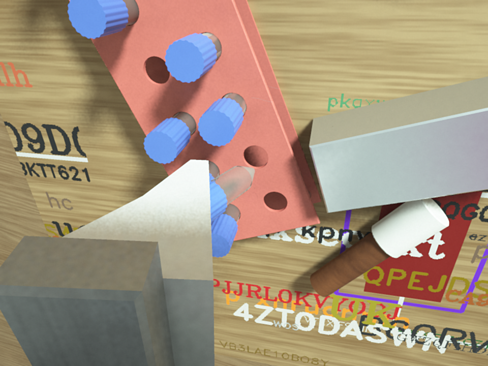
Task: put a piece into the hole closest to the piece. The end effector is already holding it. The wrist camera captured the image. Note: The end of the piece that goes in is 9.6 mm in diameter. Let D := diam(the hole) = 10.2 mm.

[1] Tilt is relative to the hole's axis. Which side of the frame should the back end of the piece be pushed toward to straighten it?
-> Right
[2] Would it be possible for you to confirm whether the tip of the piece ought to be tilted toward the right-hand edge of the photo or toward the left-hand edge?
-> It ought to be tilted toward the left-hand edge.
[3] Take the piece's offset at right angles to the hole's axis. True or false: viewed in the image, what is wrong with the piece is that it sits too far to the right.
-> True
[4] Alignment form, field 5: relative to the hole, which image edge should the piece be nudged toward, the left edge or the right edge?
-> Left edge
